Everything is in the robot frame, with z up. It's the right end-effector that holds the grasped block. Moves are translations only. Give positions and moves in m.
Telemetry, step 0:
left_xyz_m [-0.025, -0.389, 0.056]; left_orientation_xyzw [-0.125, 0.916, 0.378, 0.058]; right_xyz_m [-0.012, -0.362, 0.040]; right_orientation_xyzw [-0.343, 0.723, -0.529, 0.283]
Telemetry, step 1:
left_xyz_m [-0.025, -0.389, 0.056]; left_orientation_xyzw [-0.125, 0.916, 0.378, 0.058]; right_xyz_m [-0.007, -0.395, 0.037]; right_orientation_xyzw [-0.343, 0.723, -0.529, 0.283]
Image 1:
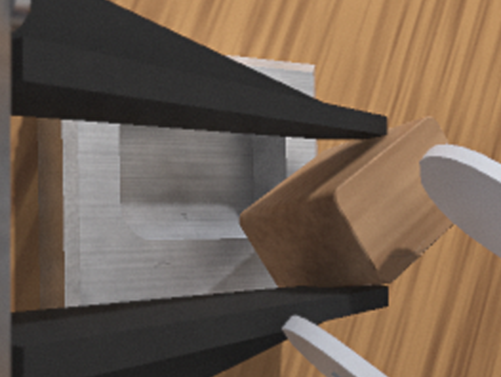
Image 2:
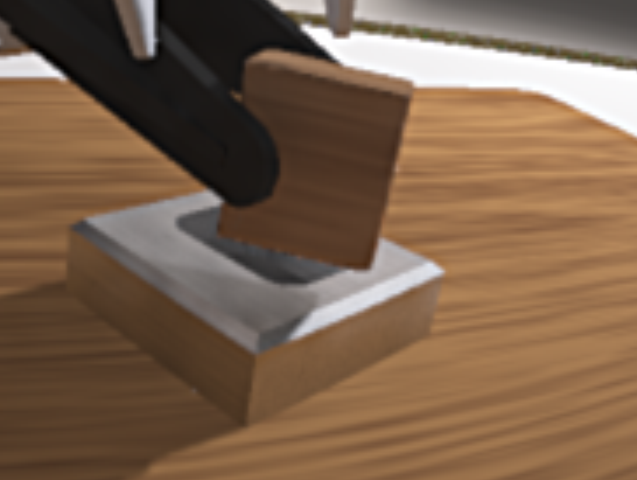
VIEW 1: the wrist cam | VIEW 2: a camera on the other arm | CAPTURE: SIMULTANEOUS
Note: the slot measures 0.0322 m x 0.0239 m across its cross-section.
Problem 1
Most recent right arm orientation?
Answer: [-0.343, 0.723, -0.529, 0.283]

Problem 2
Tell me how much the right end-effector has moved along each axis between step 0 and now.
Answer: [0.005, -0.033, -0.003]

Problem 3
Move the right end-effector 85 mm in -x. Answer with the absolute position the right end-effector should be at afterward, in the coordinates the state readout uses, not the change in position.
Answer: [-0.092, -0.395, 0.037]

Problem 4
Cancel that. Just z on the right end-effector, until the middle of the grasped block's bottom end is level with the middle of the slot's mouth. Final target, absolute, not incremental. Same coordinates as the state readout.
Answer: [-0.007, -0.395, 0.029]
